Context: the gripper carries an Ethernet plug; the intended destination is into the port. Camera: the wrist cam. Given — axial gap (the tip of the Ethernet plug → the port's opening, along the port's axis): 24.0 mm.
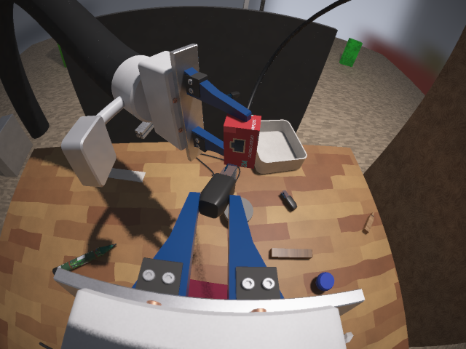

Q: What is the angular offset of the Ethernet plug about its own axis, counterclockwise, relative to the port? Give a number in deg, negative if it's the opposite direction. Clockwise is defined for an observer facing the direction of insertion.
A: 1

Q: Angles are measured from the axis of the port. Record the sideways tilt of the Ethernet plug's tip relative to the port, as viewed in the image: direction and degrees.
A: Right, 12°

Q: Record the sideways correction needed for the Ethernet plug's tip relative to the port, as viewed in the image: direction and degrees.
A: Left, 12°

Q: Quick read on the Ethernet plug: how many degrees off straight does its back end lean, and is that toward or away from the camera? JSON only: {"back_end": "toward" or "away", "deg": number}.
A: {"back_end": "toward", "deg": 18}

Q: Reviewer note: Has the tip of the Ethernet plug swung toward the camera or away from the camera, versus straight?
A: The tip has swung 18° away from the camera.
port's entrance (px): (238, 145)
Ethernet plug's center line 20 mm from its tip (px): (221, 188)
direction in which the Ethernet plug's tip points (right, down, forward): [0.31, -0.51, 0.81]
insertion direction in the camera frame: [0.16, -0.78, 0.60]
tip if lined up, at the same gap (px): (233, 171)
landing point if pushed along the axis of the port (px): (237, 146)
